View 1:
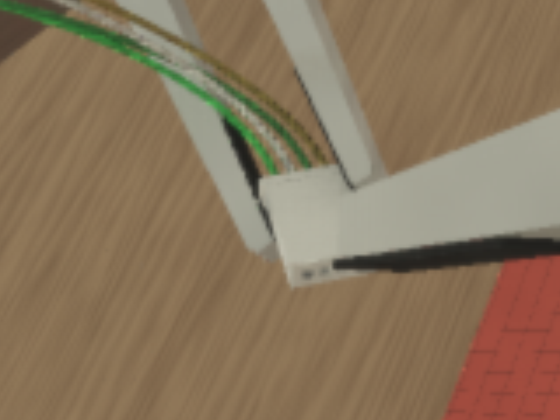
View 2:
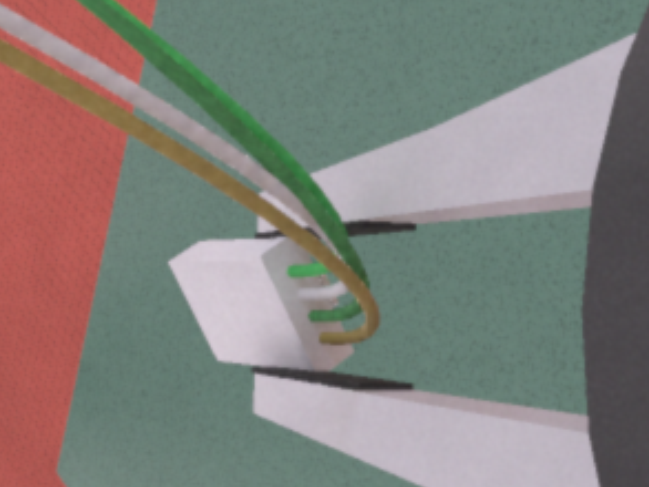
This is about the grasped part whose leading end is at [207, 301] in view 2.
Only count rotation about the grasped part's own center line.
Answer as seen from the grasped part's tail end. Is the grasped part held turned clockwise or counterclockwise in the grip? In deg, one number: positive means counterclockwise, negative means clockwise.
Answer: 32
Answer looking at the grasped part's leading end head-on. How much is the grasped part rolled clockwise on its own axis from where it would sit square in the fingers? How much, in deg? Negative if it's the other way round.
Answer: 32
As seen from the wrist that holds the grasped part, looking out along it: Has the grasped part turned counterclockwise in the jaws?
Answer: yes
